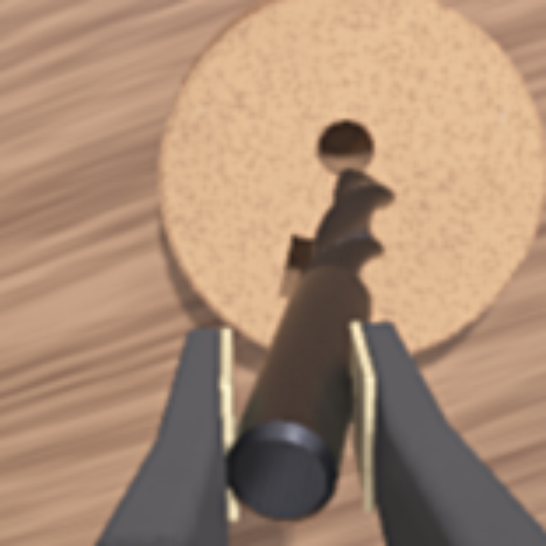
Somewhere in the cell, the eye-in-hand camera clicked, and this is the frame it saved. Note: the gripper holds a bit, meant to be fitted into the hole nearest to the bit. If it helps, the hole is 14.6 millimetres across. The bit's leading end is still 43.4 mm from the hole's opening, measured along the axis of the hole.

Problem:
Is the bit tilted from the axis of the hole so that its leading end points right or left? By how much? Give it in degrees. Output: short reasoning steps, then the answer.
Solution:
Leading end at (365,188)
50 mm back along its center line: (341,270)
If it were straight, that would be at (400,258)
The difference has a component of 58.3 px left
At about 5.99 px/mm, that's 58.3 / 5.99 = 9.7 mm
Its rear end leans asin(9.7 / 50) = 11° that way, so its leading end points right
Final answer: 11° right
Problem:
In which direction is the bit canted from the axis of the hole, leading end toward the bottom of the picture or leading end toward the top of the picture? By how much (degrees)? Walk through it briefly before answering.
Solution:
Leading end at (365,188)
50 mm back along its center line: (341,270)
If it were straight, that would be at (400,258)
The difference has a component of 12.5 px toward the bottom of the picture
At about 5.76 px/mm, that's 12.5 / 5.76 = 2.2 mm
Its rear end leans asin(2.2 / 50) = 3° that way, so its leading end points toward the top of the picture
Final answer: 3° up
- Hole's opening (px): (345,148)
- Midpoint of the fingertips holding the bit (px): (293,389)
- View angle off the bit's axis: 16°
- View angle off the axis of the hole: 13°
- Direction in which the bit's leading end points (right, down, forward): [0.11, -0.32, 0.94]
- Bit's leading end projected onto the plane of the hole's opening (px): (345,147)
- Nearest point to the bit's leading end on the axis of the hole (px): (365,189)
